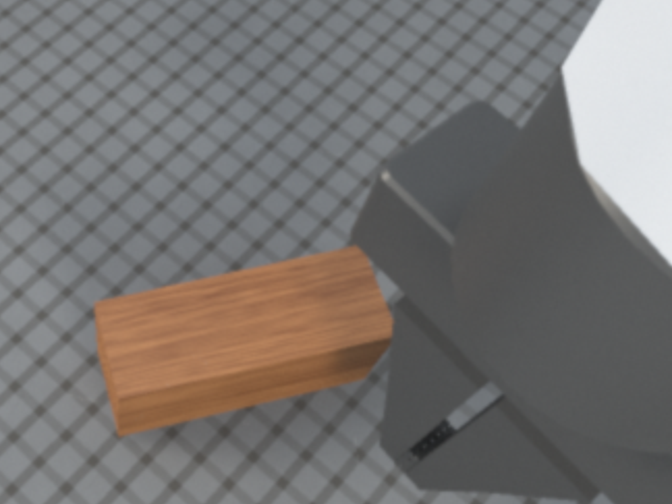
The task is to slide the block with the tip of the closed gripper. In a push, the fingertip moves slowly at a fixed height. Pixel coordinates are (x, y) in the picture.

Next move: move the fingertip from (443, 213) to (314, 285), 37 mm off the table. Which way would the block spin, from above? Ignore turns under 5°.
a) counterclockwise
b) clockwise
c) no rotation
c
